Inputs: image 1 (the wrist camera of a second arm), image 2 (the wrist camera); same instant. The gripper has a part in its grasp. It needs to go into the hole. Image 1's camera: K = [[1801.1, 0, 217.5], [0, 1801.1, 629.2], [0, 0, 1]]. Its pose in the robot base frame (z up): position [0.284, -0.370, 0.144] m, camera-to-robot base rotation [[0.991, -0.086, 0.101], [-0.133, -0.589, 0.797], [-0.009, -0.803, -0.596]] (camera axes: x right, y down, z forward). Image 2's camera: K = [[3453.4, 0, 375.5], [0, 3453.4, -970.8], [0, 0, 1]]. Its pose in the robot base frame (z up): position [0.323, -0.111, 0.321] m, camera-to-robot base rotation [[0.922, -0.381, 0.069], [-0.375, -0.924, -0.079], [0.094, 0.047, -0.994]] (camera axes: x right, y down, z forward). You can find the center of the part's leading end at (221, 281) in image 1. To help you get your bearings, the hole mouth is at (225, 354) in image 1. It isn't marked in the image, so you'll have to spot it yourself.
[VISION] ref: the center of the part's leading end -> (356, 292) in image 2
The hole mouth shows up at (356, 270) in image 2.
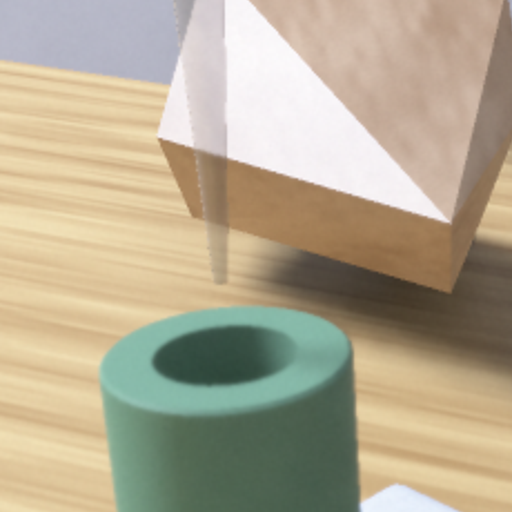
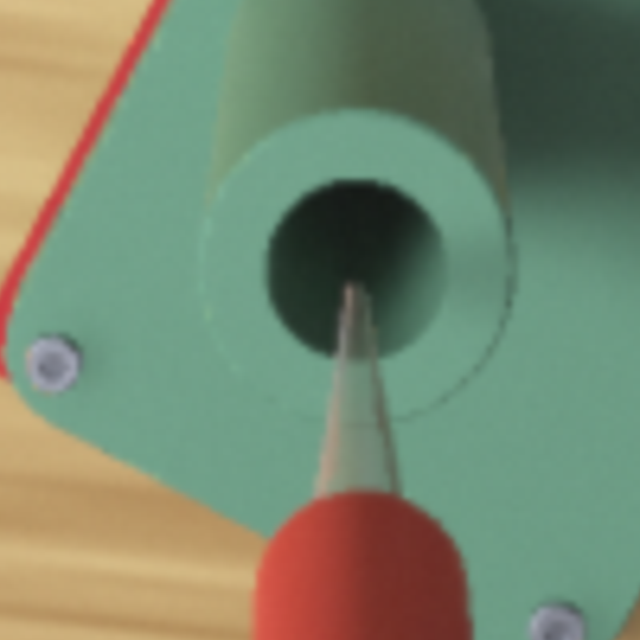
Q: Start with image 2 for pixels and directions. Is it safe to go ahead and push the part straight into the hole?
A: Yes. It's lined up and straight, so push it straight in.
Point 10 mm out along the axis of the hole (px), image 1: (216, 254)
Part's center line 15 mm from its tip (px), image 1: (208, 122)
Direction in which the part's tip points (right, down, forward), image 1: [0.07, 0.84, 0.53]
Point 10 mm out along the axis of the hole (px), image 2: (356, 318)
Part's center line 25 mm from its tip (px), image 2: (358, 427)
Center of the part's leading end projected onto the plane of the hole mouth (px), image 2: (356, 259)
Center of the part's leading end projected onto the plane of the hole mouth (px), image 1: (227, 351)

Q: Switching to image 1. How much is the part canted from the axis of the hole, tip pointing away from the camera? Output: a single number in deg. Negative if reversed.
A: 0

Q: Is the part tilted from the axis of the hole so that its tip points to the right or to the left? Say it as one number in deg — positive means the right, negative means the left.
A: -1

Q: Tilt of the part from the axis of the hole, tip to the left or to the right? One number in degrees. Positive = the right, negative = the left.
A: -1
